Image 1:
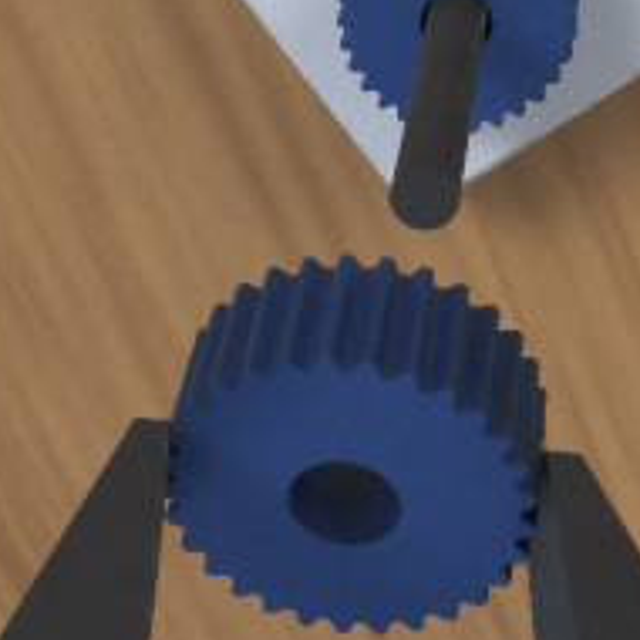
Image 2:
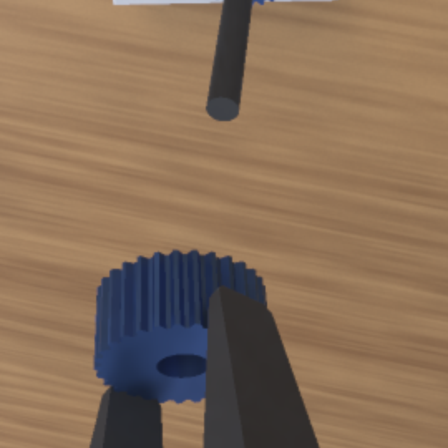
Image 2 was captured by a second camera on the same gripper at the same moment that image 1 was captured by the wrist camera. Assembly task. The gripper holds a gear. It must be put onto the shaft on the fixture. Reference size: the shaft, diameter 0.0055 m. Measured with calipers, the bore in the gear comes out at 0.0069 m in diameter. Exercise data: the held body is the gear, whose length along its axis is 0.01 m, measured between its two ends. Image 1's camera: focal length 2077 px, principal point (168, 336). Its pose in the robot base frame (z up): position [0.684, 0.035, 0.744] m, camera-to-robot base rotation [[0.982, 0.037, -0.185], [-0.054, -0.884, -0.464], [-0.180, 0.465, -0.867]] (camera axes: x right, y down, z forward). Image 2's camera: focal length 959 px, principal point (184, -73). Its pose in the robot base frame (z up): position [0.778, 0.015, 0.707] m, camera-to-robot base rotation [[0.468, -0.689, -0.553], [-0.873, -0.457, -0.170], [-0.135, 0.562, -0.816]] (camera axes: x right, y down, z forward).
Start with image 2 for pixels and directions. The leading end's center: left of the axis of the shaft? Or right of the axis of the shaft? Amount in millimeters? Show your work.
Leading end at (181, 293), shaft at (222, 109)
Gap along the axis ≈ 34.7 mm
Pushed straight on, it lands at (210, 109)
Its miss has a component of 12.2 px left
Scale that way ≈ 6.09 px/mm
Offset = 12.2 / 6.09 = 2.0 mm
=> left, 2.0 mm
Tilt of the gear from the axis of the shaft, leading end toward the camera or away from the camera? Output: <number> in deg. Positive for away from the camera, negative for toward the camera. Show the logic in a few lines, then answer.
Leading end at (181, 293)
10 mm back along its center line: (183, 368)
If it were straight, that would be at (170, 362)
The difference has a component of 4.7 px away from the camera
At about 4.38 px/mm, that's 4.7 / 4.38 = 1.1 mm
Its rear end leans asin(1.1 / 10) = 6° that way, so its leading end points toward the camera
=> -6
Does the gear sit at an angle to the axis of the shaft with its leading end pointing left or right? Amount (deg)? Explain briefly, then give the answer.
Leading end at (181, 293)
10 mm back along its center line: (183, 368)
If it were straight, that would be at (170, 362)
The difference has a component of 13.7 px right
At about 7.89 px/mm, that's 13.7 / 7.89 = 1.7 mm
Its rear end leans asin(1.7 / 10) = 10° that way, so its leading end points left
=> left, 10 deg
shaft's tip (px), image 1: (424, 198)
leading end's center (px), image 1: (364, 397)
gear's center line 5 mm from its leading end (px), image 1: (354, 450)
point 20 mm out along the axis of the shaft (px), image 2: (208, 206)
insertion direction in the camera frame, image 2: [0.14, -0.56, 0.82]
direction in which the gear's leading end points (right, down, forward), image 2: [-0.03, -0.66, 0.75]
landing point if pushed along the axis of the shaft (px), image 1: (408, 178)
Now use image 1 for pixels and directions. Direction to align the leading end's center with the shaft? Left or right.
right
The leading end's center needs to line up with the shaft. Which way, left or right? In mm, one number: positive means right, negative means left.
1.5
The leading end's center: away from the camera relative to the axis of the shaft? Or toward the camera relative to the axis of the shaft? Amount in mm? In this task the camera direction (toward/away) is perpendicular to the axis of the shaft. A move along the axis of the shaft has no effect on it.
toward, 1.4 mm
